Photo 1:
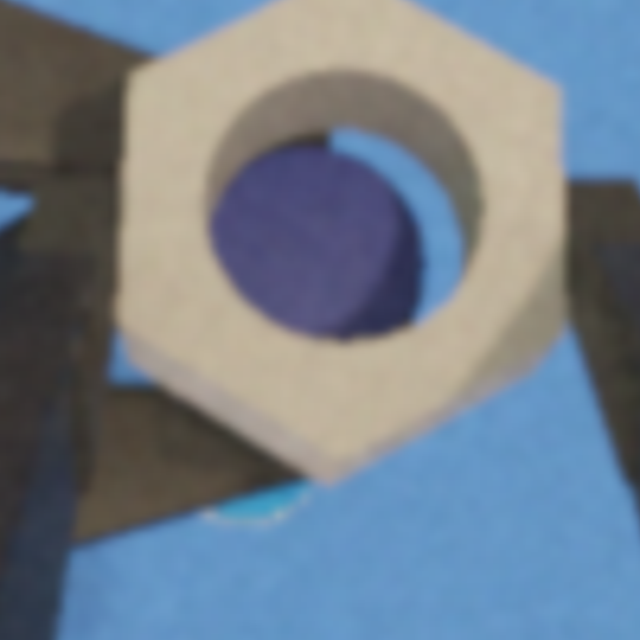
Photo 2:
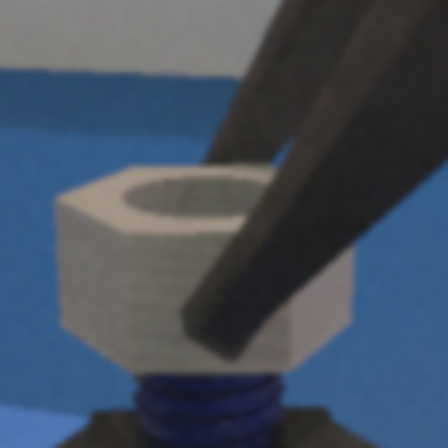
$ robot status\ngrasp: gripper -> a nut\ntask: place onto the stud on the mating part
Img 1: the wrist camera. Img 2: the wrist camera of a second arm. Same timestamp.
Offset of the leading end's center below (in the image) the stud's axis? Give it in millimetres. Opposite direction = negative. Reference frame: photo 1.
-0.2
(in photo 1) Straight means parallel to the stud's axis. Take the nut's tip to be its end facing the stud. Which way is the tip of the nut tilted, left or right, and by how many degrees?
Right, 2 degrees
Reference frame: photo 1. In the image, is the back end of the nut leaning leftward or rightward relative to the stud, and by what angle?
Leftward, 2°
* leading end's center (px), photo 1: [333, 253]
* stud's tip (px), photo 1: [310, 258]
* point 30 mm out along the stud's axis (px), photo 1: [345, 162]
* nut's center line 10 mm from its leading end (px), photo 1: [339, 224]
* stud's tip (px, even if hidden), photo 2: [208, 336]
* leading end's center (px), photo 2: [205, 326]
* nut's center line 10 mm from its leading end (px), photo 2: [205, 250]
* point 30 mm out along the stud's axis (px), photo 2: [207, 96]
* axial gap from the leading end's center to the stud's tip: 0.8 mm
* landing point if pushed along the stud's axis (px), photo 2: [205, 332]
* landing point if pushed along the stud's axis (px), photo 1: [332, 255]
